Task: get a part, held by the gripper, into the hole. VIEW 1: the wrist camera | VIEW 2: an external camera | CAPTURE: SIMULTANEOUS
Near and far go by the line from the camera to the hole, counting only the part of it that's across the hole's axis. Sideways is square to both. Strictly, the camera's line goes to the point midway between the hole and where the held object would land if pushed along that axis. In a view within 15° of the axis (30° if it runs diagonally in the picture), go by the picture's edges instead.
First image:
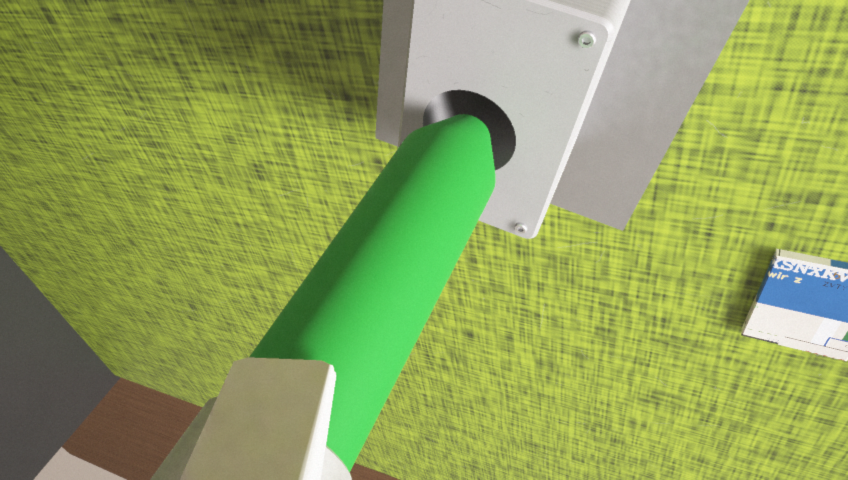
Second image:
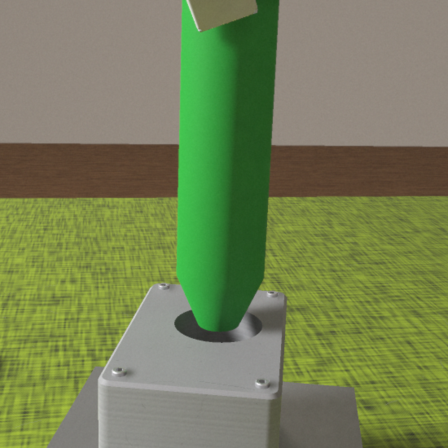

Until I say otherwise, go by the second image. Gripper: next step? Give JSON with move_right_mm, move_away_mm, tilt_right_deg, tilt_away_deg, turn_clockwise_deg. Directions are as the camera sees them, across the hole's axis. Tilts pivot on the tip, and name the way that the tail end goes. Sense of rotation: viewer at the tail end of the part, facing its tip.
{"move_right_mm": 0.0, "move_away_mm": -0.1, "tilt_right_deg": 0, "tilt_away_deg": 0, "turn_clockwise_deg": 0}
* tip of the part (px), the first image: [468, 134]
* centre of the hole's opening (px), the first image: [468, 133]
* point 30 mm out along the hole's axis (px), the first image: [428, 198]
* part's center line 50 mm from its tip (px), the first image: [396, 251]
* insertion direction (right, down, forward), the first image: [0.39, -0.68, 0.62]
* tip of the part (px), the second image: [218, 323]
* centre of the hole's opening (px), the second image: [218, 323]
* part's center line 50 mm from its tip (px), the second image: [224, 174]
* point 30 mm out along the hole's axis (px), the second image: [221, 236]
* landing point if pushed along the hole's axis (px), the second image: [218, 323]
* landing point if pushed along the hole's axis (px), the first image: [468, 133]
